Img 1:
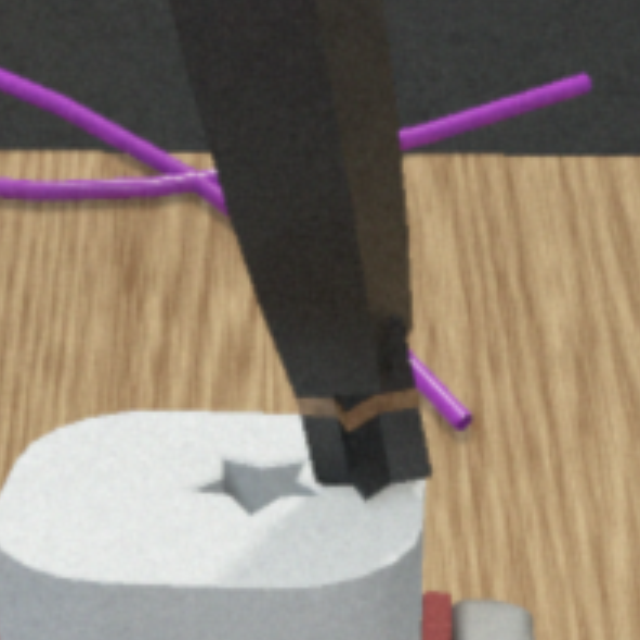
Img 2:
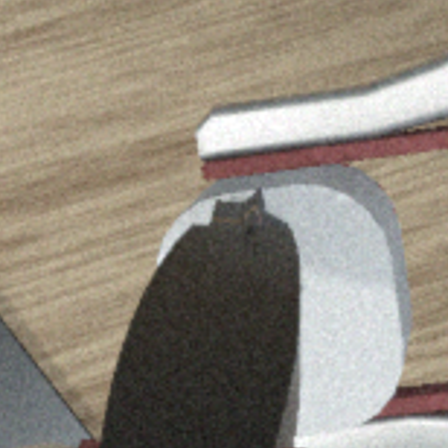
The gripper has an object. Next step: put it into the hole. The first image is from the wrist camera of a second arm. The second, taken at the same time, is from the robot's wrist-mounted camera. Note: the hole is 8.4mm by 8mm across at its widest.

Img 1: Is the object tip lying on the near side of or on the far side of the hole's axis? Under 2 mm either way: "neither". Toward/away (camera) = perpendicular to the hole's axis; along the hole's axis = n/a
neither
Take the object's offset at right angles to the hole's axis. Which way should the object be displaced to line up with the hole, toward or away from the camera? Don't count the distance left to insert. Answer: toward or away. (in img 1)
away
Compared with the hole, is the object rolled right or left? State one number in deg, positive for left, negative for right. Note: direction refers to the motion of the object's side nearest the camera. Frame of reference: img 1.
10
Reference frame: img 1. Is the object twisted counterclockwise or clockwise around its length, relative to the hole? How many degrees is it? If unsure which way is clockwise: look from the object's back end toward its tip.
Clockwise, 10 deg
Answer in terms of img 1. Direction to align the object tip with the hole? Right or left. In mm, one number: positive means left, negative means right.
7
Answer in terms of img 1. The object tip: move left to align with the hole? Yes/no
Yes
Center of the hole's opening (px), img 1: (258,481)
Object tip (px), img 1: (378,473)
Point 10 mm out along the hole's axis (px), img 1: (256,327)
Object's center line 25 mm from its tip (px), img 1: (297,70)
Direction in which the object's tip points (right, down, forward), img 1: [0.18, 0.88, 0.43]
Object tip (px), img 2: (249,221)
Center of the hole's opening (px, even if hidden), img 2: (260,292)
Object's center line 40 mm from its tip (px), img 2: (205,412)
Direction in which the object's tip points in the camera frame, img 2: [0.05, -0.45, 0.89]
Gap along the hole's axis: 1 mm
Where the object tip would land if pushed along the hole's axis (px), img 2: (250,220)
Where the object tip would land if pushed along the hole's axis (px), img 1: (378,486)
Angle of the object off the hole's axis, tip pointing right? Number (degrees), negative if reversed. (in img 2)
-3
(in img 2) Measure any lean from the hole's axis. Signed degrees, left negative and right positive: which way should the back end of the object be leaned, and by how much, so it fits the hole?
-3°
